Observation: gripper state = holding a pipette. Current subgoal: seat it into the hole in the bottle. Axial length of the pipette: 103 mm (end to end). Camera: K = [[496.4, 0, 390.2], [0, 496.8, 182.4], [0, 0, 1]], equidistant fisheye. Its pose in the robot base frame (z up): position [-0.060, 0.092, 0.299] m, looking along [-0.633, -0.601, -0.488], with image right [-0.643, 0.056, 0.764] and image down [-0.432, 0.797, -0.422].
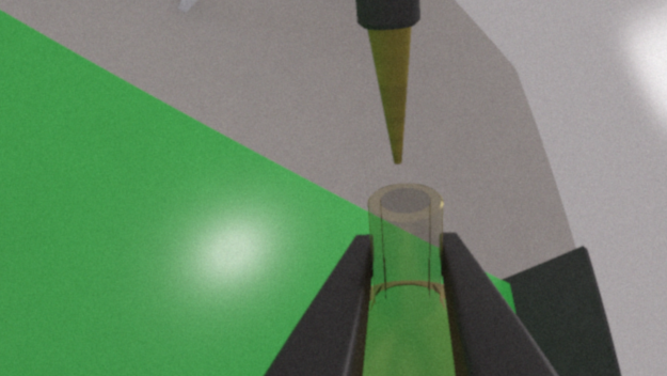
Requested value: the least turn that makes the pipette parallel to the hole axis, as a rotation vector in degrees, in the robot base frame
[-1, -1, 0]
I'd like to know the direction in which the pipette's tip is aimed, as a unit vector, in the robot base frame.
[-0.71, 0.44, -0.55]
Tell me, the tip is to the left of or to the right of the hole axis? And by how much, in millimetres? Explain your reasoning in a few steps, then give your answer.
Tip at (397, 162), hole at (405, 199)
Gap along the axis ≈ 11.2 mm
Pushed straight in, it lands at (399, 212)
Its miss has a component of 6.4 px to the left
Scale that way ≈ 4.84 px/mm
Offset = 6.4 / 4.84 = 1.3 mm
Final answer: 1.3 mm left
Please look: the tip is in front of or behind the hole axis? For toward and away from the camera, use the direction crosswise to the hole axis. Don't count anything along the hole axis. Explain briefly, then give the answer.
Tip at (397, 162), hole at (405, 199)
Gap along the axis ≈ 11.2 mm
Pushed straight in, it lands at (399, 212)
Its miss has a component of 12.5 px toward the viewer
Scale that way ≈ 2.47 px/mm
Offset = 12.5 / 2.47 = 5.1 mm
Final answer: in front
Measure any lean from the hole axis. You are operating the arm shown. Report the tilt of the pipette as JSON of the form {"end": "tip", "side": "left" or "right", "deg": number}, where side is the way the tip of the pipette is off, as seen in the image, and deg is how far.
{"end": "tip", "side": "right", "deg": 2}
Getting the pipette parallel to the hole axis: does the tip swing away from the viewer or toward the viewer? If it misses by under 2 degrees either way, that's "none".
none
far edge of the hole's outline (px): (405, 187)
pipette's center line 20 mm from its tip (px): (391, 60)
